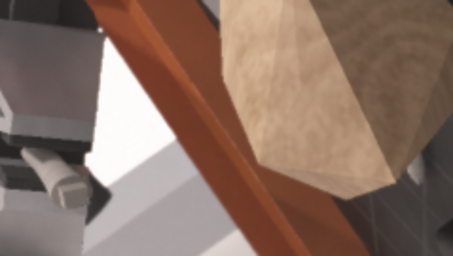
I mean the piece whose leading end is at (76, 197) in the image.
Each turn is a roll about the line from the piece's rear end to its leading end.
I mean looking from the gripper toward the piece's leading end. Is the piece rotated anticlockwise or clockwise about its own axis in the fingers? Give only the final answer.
clockwise
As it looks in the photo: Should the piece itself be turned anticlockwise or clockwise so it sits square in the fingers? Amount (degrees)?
17° clockwise
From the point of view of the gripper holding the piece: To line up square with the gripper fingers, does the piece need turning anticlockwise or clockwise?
anticlockwise
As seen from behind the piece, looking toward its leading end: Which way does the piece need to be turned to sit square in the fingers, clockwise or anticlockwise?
anticlockwise
